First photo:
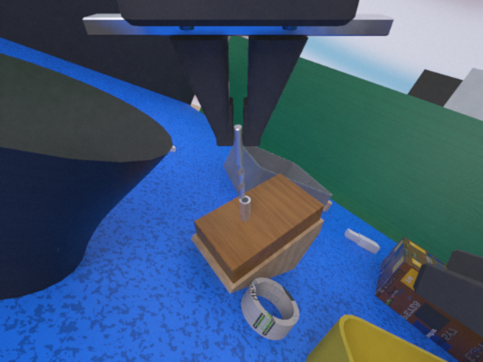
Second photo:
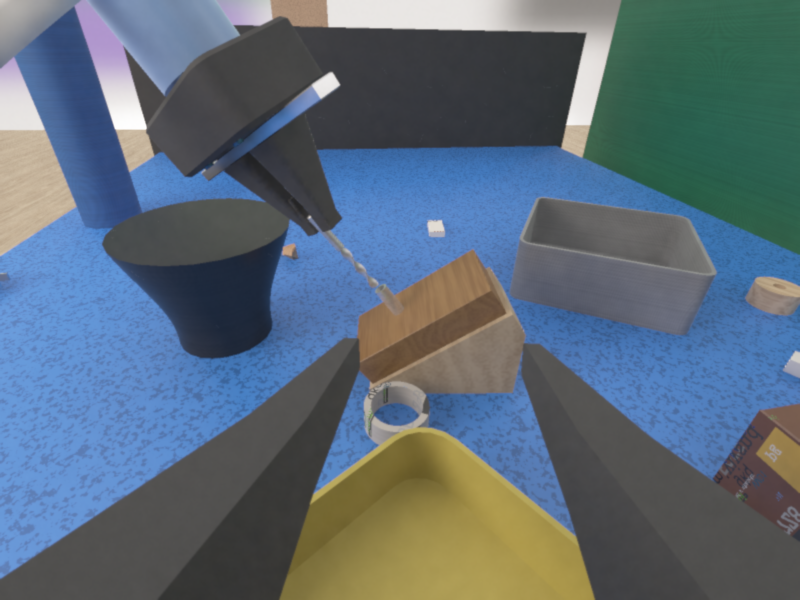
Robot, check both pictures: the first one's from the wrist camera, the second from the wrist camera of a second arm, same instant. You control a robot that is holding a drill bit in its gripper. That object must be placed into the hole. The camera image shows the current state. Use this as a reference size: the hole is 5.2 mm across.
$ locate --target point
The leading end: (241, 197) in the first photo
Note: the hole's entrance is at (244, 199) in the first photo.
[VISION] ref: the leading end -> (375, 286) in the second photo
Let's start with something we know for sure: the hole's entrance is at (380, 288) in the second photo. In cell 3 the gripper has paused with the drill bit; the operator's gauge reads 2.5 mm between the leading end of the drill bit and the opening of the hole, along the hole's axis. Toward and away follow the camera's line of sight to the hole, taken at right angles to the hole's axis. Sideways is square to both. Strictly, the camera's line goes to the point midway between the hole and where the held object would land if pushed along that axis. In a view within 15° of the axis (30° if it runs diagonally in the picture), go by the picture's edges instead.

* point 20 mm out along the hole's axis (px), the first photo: (244, 177)
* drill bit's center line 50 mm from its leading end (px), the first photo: (238, 135)
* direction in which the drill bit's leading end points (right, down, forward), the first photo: [0.05, 0.70, 0.71]
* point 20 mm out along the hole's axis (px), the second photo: (359, 263)
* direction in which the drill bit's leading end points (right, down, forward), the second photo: [0.60, 0.67, 0.44]
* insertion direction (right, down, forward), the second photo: [0.56, 0.70, 0.44]
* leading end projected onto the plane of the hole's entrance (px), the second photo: (378, 289)
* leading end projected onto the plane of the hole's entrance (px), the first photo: (241, 200)
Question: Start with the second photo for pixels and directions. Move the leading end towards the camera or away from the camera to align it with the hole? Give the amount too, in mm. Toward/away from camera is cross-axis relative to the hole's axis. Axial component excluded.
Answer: towards, 1.6 mm
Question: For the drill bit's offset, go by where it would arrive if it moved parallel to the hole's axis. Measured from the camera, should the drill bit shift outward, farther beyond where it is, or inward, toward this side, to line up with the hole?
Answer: Inward
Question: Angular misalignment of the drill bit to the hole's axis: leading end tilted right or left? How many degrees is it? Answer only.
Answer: right, 3°
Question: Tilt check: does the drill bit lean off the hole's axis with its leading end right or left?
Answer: right
